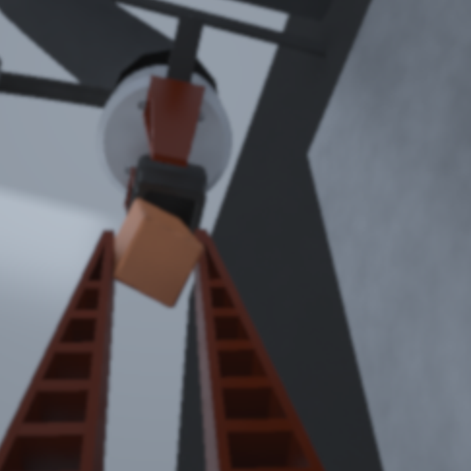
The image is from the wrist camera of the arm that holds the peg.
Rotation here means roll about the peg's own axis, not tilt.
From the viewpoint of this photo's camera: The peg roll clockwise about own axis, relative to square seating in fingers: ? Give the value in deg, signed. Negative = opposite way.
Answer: 28
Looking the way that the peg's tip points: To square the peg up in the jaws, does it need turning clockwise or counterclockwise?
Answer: Counterclockwise
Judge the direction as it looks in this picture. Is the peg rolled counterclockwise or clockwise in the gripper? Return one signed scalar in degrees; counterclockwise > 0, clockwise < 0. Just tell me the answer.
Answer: -28
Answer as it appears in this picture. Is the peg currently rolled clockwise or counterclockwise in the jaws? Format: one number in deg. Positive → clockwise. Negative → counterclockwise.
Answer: 28
